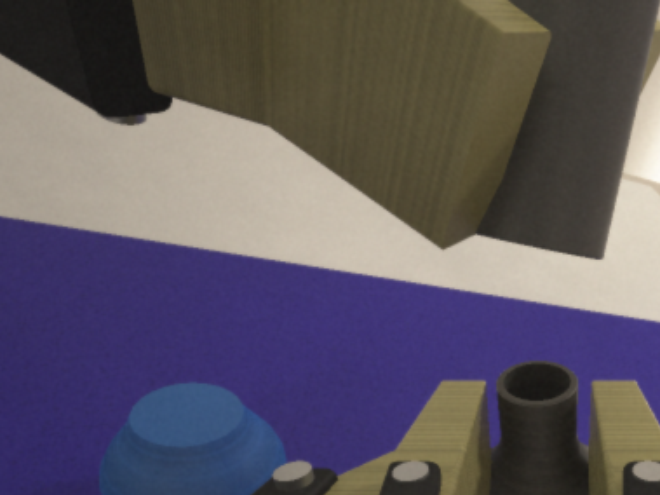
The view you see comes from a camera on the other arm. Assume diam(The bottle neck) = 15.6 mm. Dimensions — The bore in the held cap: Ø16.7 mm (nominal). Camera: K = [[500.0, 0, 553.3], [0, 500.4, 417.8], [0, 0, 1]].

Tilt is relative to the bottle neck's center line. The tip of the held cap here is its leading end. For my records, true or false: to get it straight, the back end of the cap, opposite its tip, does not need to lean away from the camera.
True

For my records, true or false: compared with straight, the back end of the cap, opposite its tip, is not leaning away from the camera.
False

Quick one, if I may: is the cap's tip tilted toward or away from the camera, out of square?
Toward

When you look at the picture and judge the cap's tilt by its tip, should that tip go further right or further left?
The tip should go further right.

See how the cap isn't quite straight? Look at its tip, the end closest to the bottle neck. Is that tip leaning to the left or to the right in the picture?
Left

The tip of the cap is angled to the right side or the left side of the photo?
It is angled to the left side.

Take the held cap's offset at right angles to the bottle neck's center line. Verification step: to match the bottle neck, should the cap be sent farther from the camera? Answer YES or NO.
YES

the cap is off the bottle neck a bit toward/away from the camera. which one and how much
toward, 7.8 mm
